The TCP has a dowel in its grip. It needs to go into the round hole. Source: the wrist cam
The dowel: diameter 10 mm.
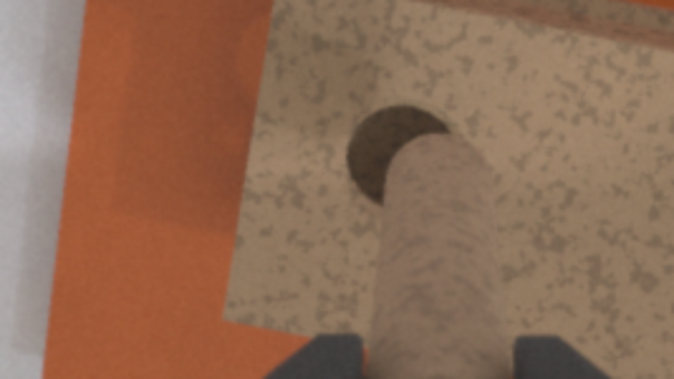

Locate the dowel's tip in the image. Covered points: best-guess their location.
(439, 182)

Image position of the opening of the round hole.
(401, 161)

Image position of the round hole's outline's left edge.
(345, 154)

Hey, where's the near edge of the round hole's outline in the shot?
(409, 108)

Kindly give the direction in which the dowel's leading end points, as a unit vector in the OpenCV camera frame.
[0.02, -0.33, 0.94]

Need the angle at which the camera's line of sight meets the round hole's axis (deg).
20.0°

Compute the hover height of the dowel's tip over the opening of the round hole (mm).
13.3 mm

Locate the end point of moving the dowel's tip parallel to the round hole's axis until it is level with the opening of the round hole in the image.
(444, 136)

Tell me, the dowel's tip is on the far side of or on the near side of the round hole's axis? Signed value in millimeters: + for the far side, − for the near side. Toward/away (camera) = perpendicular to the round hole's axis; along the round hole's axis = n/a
-3.3

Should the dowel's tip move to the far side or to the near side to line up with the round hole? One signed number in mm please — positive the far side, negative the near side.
3.3

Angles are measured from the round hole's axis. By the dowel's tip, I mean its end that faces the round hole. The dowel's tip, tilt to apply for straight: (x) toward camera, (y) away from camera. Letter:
x

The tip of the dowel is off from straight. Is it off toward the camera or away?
away

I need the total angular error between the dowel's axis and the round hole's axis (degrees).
3.1°
